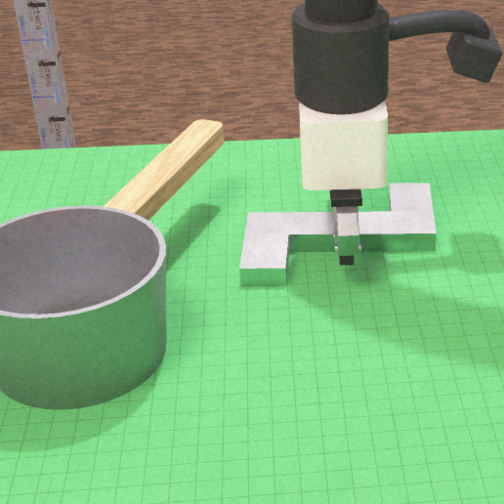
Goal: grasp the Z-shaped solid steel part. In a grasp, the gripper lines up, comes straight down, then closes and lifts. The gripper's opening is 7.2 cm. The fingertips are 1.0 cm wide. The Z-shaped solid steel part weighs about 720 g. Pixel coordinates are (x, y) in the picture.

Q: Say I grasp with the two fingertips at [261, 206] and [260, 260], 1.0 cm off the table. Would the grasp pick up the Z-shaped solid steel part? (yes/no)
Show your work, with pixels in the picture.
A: Way in: a finger hits the Z-shaped solid steel part at [266, 254].
Answer: no
